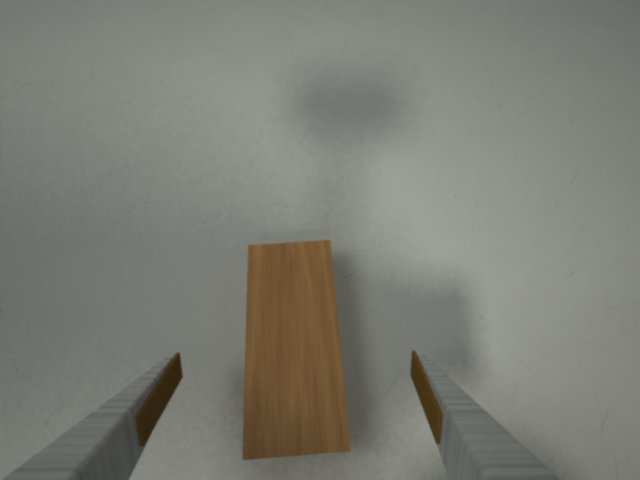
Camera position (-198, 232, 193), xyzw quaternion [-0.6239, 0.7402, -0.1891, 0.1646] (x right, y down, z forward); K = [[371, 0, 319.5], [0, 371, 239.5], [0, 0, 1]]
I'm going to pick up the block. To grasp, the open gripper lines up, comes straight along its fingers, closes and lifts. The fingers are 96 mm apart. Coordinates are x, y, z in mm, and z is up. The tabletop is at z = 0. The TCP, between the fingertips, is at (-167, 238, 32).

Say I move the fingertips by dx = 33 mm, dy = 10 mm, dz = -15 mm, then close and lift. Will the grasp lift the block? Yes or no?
Yes
